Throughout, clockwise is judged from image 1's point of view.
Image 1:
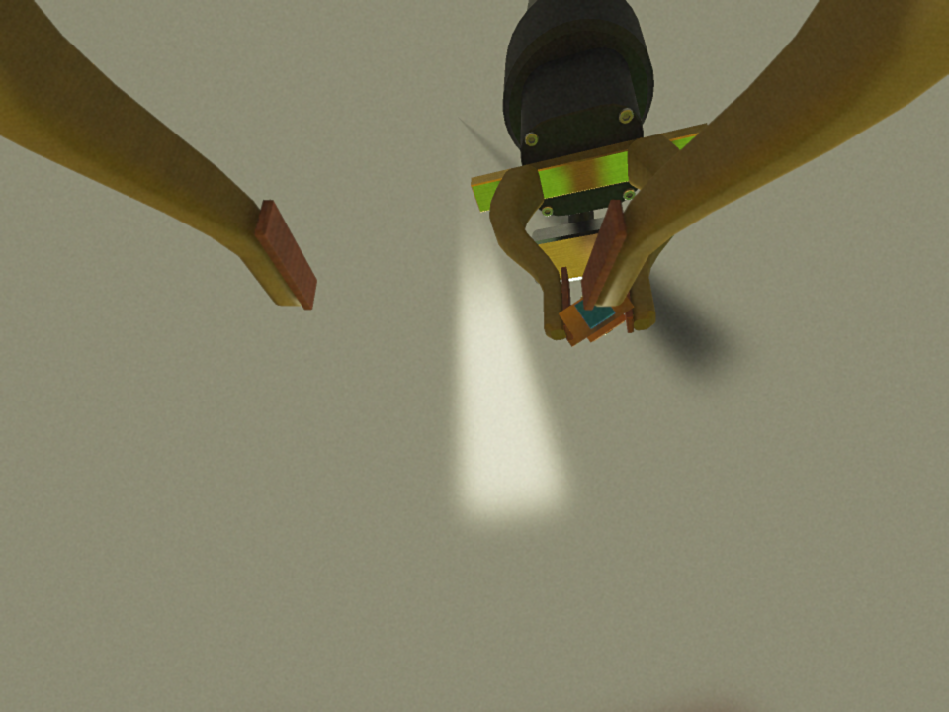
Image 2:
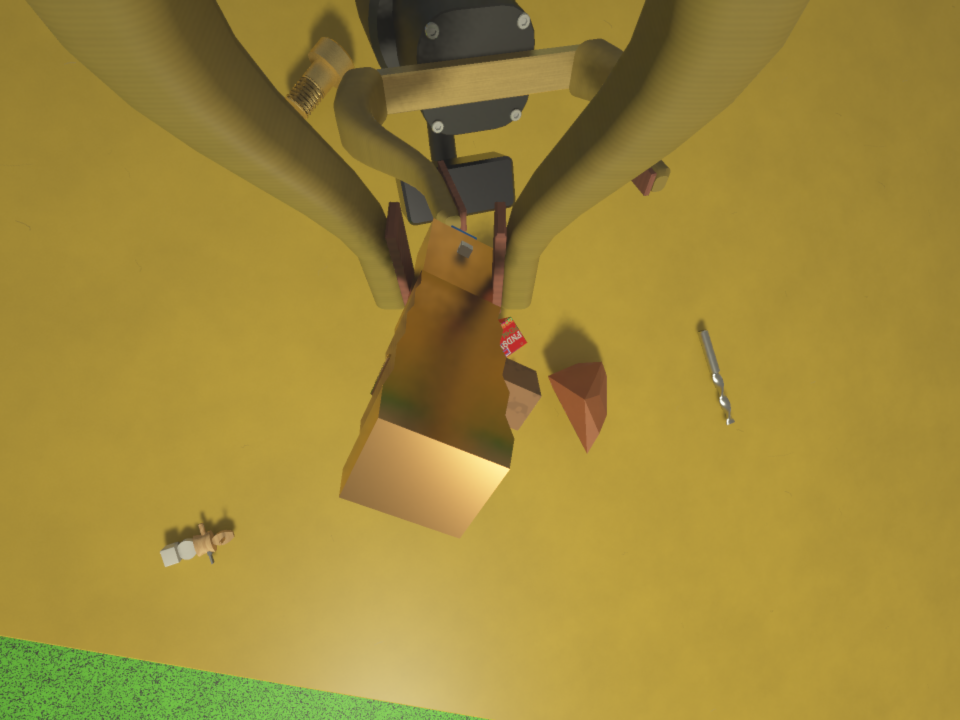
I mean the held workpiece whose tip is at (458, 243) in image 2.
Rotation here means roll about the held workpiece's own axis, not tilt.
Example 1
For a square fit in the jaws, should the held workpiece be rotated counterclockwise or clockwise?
clockwise
